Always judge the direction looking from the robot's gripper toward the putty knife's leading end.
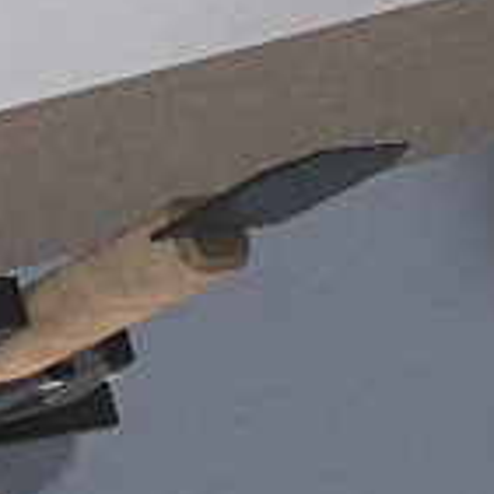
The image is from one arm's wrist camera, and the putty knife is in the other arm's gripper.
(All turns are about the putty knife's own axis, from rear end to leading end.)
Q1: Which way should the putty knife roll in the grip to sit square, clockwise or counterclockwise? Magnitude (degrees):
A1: Counterclockwise, 5°
